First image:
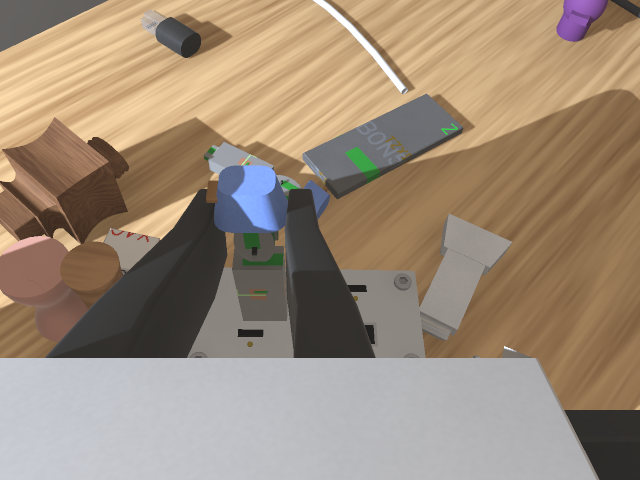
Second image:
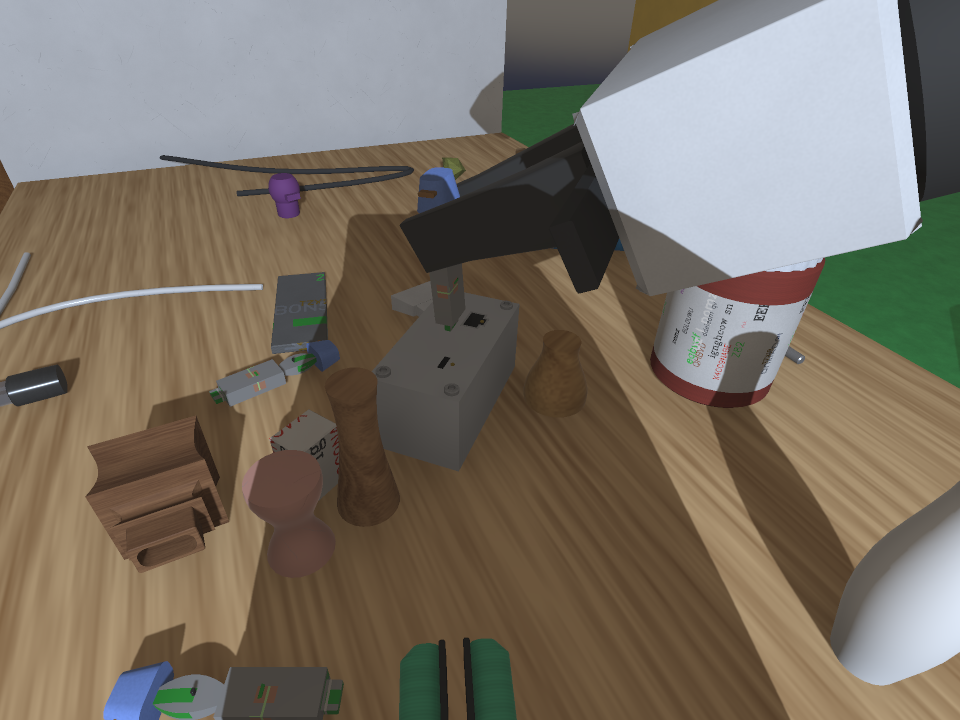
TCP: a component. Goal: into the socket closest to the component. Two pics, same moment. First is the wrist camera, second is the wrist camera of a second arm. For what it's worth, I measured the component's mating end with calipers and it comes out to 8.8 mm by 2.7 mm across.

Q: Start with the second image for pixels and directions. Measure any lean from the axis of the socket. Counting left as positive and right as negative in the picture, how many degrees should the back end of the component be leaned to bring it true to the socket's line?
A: -4°

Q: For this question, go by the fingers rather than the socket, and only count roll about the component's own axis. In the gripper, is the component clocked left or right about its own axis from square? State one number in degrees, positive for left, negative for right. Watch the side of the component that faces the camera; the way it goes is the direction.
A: 0

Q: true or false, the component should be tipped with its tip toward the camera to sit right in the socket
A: true

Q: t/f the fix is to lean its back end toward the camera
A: false

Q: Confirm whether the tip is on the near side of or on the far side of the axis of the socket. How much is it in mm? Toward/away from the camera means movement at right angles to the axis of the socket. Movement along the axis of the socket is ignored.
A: 5.0 mm to the far side
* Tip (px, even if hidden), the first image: (266, 317)
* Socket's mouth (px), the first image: (250, 333)
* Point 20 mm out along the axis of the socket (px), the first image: (248, 308)
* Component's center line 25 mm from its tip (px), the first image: (261, 277)
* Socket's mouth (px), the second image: (443, 362)
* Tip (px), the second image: (451, 325)
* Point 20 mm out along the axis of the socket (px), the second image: (443, 325)
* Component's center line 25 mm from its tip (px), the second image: (446, 276)
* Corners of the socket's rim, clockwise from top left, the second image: (444, 356), (450, 357), (442, 368), (436, 367)
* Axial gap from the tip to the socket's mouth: 16.6 mm
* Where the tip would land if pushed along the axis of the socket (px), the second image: (452, 355)
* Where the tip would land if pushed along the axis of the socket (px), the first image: (267, 337)

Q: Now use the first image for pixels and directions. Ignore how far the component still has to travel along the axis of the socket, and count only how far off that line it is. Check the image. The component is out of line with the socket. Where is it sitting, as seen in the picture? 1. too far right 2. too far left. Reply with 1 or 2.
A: 1

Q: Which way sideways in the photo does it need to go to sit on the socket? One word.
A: left

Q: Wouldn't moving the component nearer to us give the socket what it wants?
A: No

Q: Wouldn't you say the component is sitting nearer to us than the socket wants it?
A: Yes
